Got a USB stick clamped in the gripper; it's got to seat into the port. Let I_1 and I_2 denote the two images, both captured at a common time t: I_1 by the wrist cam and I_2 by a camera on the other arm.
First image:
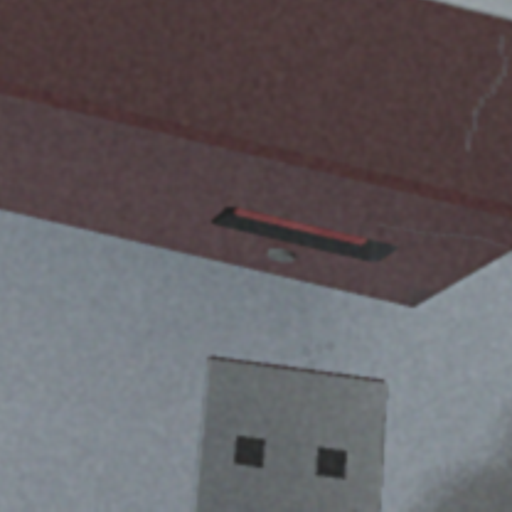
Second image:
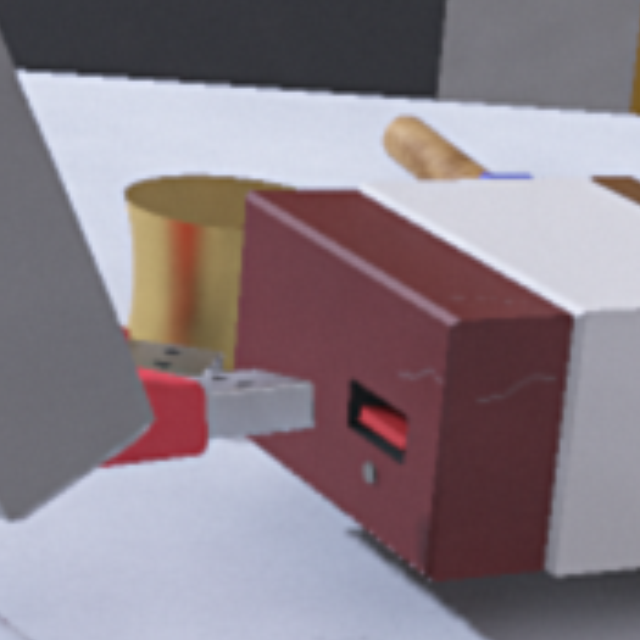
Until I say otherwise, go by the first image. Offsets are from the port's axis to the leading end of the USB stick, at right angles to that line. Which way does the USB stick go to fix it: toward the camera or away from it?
Away from the camera, 2.9 mm.
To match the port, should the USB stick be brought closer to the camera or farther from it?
Farther
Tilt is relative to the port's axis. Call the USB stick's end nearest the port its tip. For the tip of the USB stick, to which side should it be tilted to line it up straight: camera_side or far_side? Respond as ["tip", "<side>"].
["tip", "far_side"]
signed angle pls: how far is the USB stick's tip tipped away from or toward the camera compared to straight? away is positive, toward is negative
-2°
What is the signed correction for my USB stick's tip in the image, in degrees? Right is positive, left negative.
2°
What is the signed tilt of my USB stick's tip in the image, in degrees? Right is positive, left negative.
-2°
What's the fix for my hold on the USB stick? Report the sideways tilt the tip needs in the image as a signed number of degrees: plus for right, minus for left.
2°
